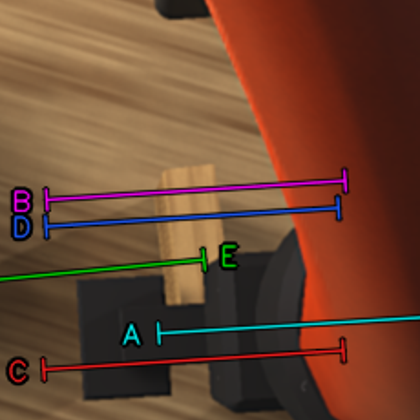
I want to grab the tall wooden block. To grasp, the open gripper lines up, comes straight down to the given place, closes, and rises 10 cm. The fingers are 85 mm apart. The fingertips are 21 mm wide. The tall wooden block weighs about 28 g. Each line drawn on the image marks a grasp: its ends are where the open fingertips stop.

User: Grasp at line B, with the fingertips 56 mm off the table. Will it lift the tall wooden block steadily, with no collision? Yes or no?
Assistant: No
